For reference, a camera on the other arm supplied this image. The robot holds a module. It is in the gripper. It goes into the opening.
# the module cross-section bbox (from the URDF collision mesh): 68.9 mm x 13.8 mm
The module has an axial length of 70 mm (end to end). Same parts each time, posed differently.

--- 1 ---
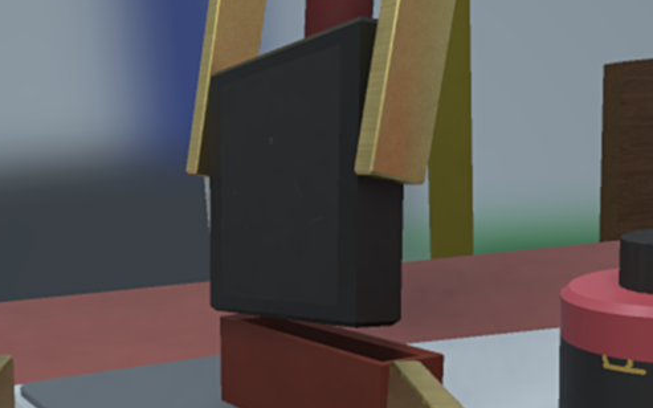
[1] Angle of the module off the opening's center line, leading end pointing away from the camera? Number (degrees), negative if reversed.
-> -6.0
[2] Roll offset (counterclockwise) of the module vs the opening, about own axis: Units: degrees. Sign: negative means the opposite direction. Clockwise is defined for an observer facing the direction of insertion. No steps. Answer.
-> -0.1
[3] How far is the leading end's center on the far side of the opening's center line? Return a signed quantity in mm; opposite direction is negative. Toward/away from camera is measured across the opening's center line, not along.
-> -4.8
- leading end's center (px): [293, 317]
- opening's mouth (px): [318, 332]

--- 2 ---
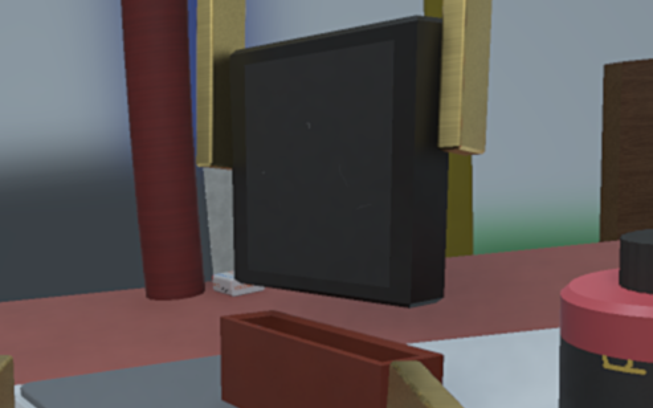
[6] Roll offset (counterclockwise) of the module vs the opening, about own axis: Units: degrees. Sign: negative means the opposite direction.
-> 9.0
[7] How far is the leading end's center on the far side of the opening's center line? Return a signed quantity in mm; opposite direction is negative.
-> 12.3
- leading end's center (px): [329, 292]
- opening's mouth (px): [318, 332]

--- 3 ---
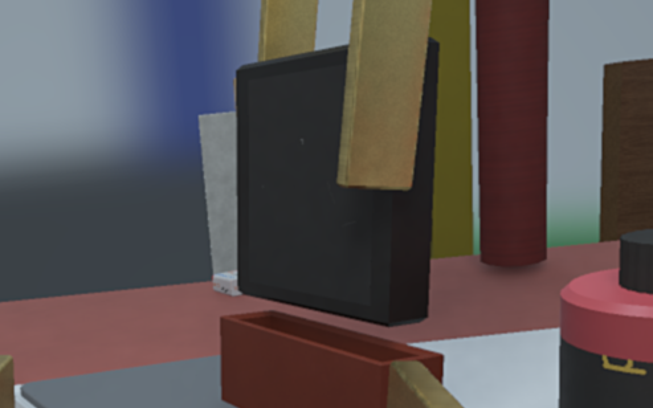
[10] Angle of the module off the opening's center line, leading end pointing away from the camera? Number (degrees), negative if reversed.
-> 0.0
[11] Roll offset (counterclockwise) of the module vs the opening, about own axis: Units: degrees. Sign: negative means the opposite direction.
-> 2.0
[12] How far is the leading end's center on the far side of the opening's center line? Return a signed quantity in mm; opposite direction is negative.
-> 12.0
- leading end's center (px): [322, 307]
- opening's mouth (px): [318, 332]

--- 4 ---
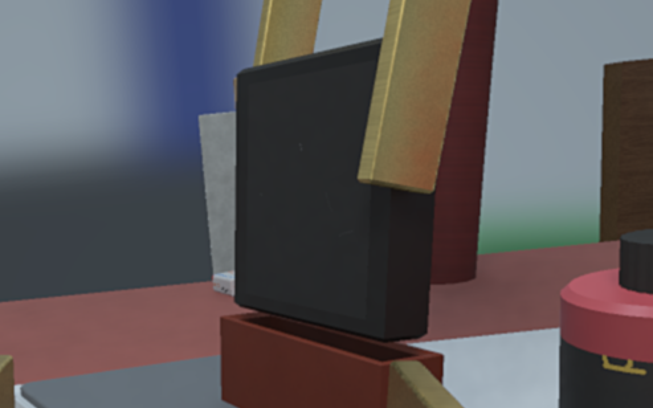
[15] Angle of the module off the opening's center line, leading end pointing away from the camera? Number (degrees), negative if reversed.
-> -1.6
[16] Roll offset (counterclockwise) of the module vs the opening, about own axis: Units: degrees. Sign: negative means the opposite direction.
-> 0.0
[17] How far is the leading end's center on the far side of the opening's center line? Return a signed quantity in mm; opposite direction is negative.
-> 0.0
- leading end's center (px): [319, 321]
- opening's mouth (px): [318, 332]

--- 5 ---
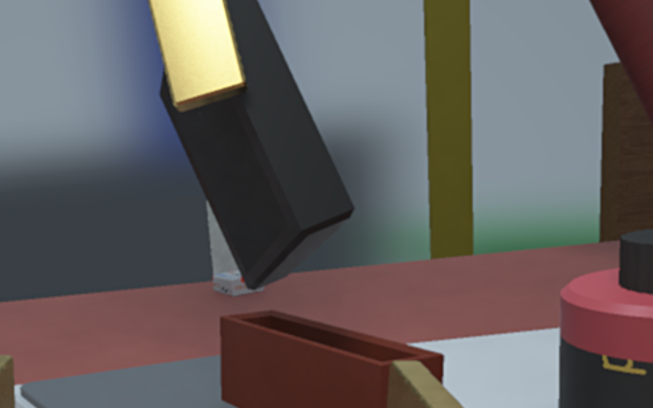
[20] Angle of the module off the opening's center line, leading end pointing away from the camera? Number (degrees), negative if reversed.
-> -13.3
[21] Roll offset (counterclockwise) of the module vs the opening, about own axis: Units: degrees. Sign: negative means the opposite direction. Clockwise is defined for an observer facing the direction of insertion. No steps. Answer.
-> -17.3
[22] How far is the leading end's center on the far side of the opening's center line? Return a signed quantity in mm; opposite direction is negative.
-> -3.8
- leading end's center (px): [295, 259]
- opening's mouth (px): [318, 332]

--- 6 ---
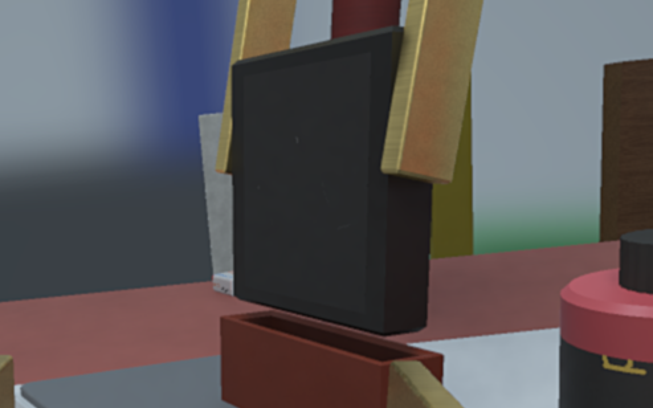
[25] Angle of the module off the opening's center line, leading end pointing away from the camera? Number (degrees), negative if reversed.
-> 0.0
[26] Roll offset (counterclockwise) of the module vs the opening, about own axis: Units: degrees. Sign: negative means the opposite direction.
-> 0.0
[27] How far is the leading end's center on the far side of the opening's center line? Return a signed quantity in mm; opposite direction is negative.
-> 0.0
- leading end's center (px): [318, 314]
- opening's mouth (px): [318, 332]

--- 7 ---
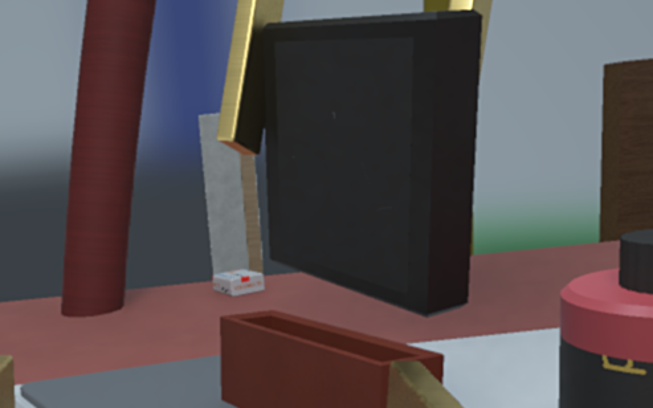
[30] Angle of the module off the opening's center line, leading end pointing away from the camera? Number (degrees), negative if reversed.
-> 9.2
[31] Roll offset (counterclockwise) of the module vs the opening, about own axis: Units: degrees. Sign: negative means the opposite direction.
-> 0.1
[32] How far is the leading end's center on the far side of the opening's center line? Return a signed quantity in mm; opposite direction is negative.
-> 9.0
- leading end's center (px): [358, 283]
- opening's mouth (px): [318, 332]

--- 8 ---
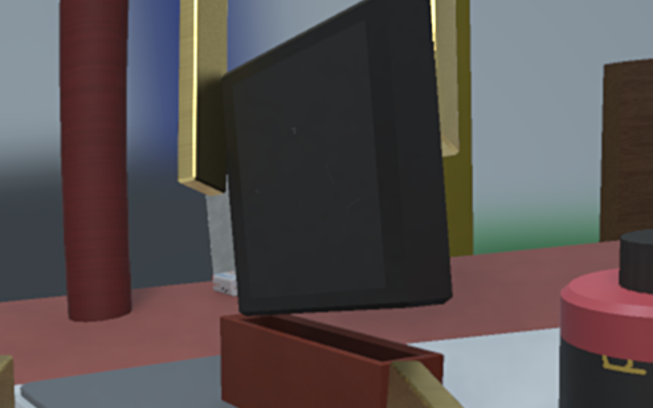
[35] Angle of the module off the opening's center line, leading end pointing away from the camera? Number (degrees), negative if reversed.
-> -8.7
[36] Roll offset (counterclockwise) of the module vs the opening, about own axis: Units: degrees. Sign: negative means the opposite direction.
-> 2.3
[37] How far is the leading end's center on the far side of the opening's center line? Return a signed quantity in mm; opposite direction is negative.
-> -11.7
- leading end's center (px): [333, 311]
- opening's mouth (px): [318, 332]
